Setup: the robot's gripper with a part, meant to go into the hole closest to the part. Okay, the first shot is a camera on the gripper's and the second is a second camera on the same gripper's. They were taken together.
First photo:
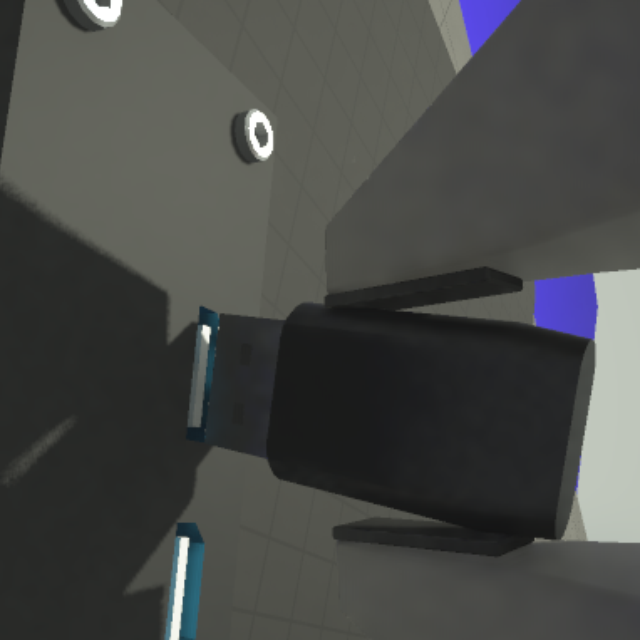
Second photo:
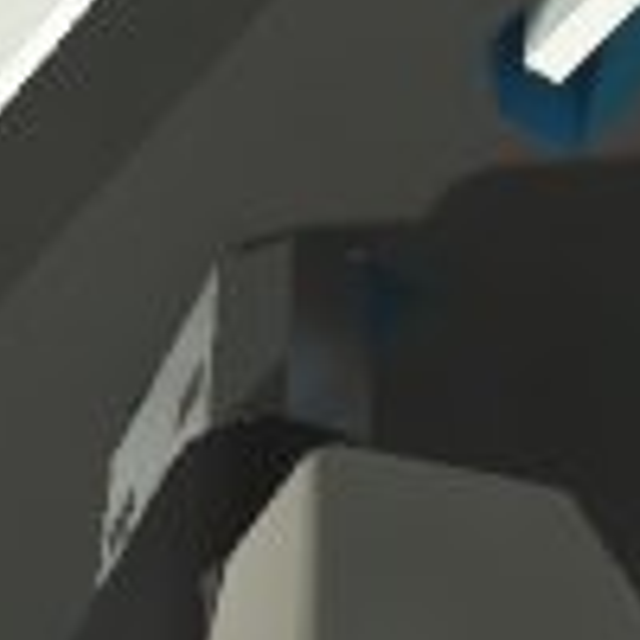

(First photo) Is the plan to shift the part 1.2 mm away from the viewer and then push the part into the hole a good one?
Not yet. That move goes the wrong way. Tilt the part's tail end 9 degrees toward the top of the picture and 2 degrees away from the viewer, pivoting on its tip. Twist it 9 degrees clockwise, as seen from its tail end. Move the part 1.2 mm toward the viewer. Then slide it straight in.
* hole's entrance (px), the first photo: (207,375)
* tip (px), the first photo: (223,379)
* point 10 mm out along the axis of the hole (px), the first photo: (285,374)
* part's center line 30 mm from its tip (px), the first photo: (493,426)
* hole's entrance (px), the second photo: (260,365)
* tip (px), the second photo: (225,378)
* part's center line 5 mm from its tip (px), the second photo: (218,501)
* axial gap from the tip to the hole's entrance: 1.2 mm
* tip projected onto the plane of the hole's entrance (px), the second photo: (230,347)
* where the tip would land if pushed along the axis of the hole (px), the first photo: (214,379)

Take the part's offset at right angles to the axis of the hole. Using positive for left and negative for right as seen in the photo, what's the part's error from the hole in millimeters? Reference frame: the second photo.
+1.1 mm

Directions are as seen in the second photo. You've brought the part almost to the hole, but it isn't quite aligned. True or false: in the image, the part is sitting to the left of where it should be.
True
